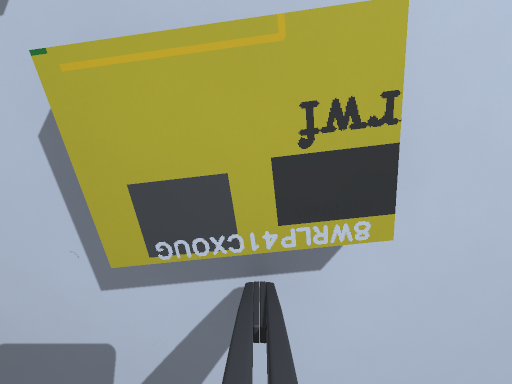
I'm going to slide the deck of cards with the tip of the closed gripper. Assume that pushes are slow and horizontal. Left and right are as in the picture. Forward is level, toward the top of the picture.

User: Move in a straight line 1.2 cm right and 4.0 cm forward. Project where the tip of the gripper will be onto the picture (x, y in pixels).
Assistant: (297, 195)

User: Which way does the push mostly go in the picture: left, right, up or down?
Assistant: up

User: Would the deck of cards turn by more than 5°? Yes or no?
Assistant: Yes
